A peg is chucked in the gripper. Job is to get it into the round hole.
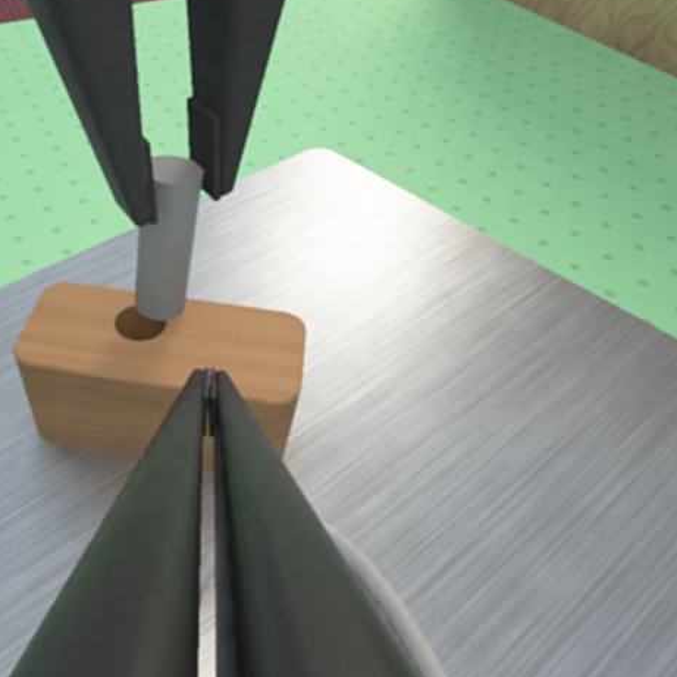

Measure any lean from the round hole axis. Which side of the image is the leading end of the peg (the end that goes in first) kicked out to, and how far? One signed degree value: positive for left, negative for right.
5.5°
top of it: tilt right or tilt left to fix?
left
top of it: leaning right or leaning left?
right
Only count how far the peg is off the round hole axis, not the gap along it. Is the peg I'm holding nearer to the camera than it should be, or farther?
It's farther than it should be.
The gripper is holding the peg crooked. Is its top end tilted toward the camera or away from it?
away
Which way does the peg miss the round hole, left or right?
right
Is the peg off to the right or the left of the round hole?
It's off to the right.
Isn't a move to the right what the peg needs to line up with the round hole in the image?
No
